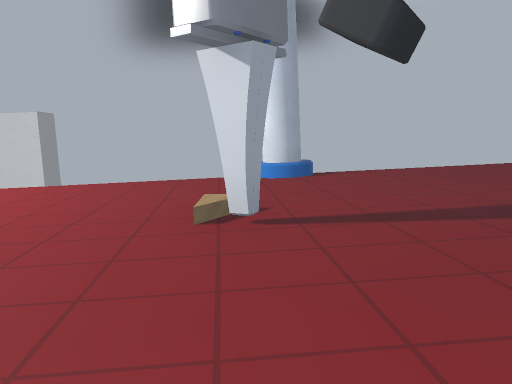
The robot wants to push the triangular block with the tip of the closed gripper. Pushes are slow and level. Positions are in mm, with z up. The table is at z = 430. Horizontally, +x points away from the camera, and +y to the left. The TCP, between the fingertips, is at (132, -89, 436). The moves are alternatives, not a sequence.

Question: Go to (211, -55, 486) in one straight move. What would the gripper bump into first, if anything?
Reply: Nothing

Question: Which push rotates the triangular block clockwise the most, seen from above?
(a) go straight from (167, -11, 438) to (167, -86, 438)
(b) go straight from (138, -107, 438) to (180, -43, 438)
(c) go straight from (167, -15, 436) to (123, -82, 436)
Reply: (b)

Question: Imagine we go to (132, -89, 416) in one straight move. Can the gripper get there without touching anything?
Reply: No

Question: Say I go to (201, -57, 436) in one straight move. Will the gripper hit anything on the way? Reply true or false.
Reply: true

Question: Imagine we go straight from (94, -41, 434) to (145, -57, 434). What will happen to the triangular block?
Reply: It slides along with almost no turn.

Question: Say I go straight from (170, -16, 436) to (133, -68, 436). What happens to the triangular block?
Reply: It slides, and turns counterclockwise by about 30° (seen from above).

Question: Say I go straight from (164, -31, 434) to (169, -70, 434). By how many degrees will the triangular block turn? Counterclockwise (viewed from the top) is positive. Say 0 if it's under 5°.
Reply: 44

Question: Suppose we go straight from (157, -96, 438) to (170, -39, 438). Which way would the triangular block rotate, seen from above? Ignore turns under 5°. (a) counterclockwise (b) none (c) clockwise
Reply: c

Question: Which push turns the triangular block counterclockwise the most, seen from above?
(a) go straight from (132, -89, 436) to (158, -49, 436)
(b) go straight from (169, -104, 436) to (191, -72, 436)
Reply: (b)

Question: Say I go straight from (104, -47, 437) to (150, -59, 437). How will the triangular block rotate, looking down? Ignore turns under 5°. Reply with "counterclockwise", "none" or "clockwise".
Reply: none

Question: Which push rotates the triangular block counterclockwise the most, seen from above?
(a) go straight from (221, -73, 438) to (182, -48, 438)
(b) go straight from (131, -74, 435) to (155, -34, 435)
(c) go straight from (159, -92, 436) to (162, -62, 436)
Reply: (a)
